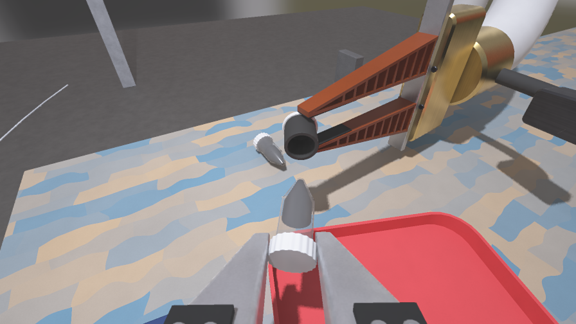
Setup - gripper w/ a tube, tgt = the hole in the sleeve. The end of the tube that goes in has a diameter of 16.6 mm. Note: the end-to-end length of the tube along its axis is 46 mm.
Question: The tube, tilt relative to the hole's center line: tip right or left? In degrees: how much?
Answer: Right, 7.2°
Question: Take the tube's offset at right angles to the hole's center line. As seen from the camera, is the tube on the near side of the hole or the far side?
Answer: far
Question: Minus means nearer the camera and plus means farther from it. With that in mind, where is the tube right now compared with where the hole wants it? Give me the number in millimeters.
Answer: +2.5 mm
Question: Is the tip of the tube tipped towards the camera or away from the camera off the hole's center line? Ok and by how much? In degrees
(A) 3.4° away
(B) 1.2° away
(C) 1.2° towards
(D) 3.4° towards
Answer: D
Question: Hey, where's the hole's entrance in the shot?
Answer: (301,147)
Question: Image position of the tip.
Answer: (300,180)
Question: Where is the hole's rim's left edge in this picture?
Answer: (287,148)
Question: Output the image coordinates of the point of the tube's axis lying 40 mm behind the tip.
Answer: (293,248)
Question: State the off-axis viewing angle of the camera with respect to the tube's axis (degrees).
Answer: 47.4°
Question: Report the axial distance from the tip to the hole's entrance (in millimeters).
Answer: 27.4 mm
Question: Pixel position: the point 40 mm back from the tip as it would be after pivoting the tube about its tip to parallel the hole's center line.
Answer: (304,245)
